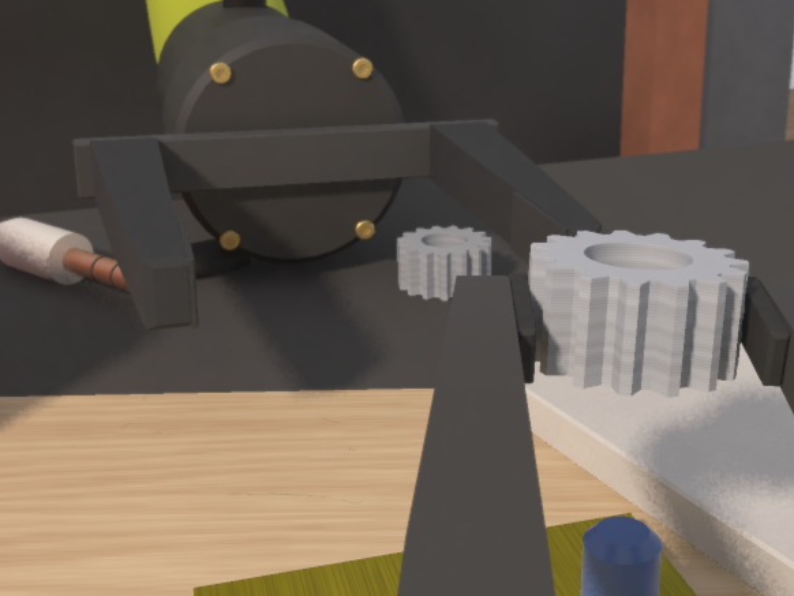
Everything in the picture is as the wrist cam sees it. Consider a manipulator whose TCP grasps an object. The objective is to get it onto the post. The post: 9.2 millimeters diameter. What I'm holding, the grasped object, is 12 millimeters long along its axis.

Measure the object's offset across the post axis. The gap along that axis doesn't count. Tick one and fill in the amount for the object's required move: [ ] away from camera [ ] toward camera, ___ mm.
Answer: Toward camera, 1 mm
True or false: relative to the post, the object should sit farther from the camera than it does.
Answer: False
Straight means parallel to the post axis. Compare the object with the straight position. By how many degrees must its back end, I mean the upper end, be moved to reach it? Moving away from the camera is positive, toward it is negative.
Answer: -4.7°
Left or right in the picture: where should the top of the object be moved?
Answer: Left
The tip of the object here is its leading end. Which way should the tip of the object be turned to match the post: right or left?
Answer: Right
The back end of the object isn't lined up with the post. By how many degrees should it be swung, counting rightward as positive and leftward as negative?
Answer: -1.8°
